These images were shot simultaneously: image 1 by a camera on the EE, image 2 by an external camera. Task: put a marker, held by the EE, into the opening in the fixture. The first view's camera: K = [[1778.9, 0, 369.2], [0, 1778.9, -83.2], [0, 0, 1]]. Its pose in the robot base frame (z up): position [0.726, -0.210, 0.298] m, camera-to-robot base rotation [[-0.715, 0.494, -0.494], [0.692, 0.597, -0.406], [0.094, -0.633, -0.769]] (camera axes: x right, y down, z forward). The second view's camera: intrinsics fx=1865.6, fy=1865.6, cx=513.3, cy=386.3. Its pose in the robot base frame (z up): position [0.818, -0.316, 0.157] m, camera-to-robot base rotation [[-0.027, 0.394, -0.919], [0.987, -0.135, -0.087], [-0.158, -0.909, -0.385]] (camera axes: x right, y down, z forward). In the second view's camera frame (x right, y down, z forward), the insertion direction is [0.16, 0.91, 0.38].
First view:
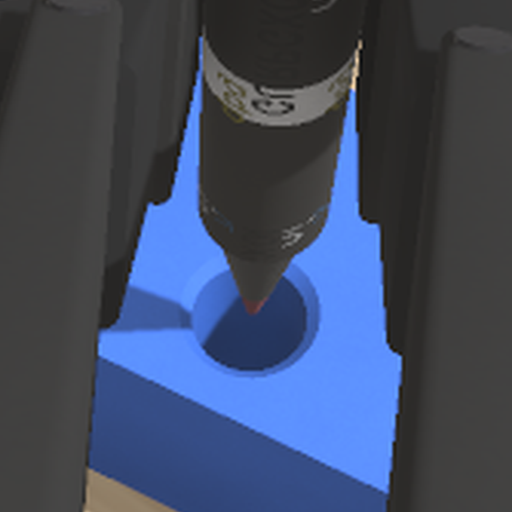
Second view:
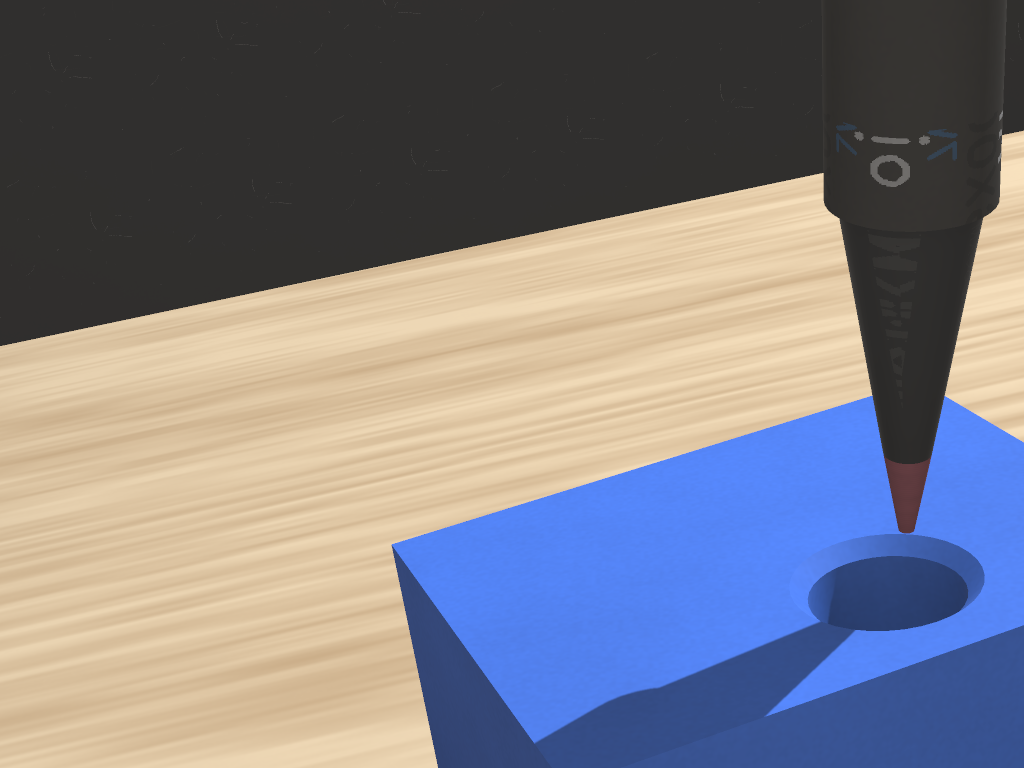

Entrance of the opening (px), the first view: [250, 311]
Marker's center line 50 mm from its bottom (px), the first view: [267, 162]
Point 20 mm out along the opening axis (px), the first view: [256, 247]
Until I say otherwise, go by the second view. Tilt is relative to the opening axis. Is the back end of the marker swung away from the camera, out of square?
No
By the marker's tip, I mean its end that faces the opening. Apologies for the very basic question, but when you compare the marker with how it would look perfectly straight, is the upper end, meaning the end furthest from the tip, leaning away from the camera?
No
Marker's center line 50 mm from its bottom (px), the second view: [912, 87]
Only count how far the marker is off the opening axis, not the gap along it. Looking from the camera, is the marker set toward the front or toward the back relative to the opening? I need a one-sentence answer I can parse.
It is set toward the front.
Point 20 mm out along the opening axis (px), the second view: [870, 417]
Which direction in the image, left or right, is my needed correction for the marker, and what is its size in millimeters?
Left, 2.7 mm
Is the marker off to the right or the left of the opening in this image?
The right
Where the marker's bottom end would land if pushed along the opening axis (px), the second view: [911, 586]
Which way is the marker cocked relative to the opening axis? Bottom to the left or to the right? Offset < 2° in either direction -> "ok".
Left
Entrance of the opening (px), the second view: [885, 580]
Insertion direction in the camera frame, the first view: [-0.09, 0.63, 0.77]
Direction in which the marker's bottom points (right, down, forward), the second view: [0.08, 0.88, 0.46]
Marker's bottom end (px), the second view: [906, 529]
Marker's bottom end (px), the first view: [252, 309]
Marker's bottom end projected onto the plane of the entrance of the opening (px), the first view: [250, 331]
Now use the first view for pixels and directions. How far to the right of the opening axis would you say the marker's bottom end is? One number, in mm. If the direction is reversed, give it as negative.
0.3
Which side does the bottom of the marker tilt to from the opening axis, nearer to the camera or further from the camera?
Further
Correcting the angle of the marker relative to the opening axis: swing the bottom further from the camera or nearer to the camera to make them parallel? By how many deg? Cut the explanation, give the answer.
Nearer, 6°
